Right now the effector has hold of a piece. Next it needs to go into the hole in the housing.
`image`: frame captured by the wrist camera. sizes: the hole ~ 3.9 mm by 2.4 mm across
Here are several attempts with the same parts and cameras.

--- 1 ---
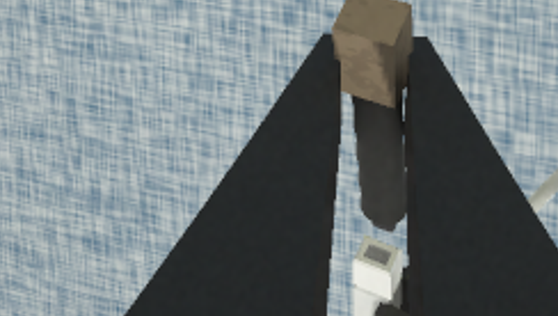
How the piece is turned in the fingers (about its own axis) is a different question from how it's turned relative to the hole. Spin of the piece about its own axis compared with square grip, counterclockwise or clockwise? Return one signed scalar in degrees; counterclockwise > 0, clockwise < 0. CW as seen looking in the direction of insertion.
-19.6
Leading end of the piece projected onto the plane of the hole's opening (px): (385, 253)
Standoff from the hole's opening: 8 mm

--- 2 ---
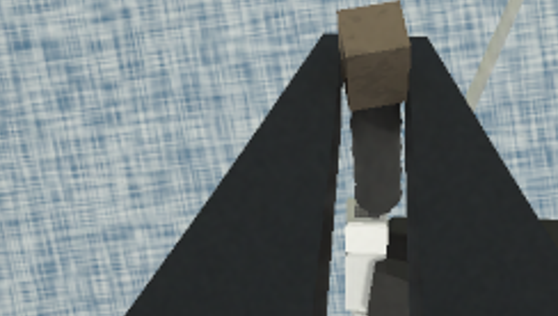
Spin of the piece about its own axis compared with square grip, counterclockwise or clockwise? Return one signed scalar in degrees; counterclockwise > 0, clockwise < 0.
12.1
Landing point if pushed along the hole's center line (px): (378, 212)
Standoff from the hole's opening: 0 mm

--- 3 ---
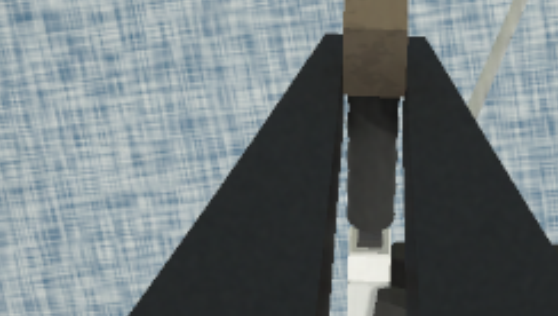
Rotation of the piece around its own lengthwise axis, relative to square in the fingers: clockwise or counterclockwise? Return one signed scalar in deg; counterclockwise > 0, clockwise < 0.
0.0
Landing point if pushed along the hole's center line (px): (369, 240)
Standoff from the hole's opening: 1 mm

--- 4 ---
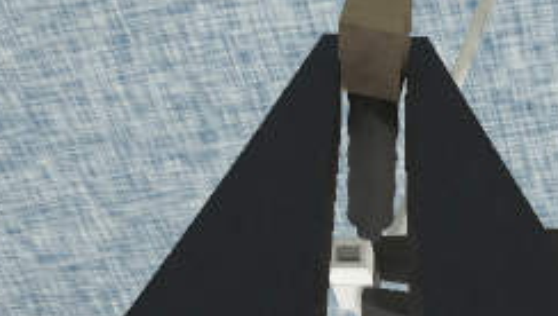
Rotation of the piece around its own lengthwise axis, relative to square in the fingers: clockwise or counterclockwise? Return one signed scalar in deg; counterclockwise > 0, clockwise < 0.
-11.5
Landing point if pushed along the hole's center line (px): (370, 239)
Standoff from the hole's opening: 1 mm

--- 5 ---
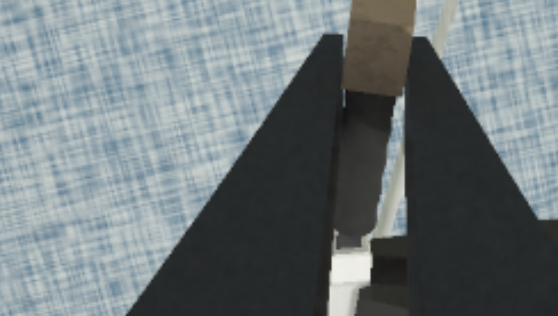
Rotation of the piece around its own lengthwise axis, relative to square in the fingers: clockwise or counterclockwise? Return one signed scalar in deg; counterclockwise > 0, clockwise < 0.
-3.5
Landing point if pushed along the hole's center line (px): (348, 247)
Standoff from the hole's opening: 1 mm

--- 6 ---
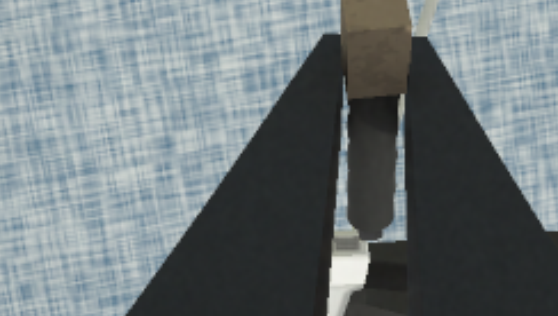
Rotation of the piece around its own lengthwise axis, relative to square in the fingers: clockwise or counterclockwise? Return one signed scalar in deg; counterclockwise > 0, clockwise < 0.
9.3
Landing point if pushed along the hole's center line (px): (368, 242)
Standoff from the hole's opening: 2 mm

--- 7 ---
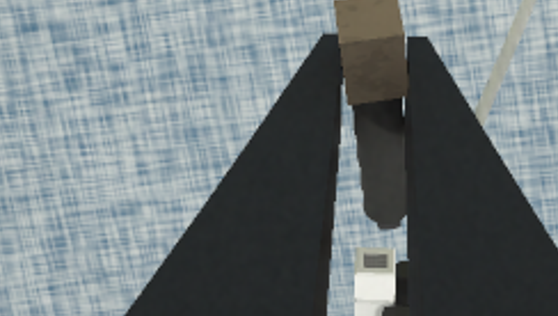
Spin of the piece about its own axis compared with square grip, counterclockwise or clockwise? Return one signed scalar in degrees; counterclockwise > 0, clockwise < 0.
9.1
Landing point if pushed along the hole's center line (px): (387, 256)
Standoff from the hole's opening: 8 mm
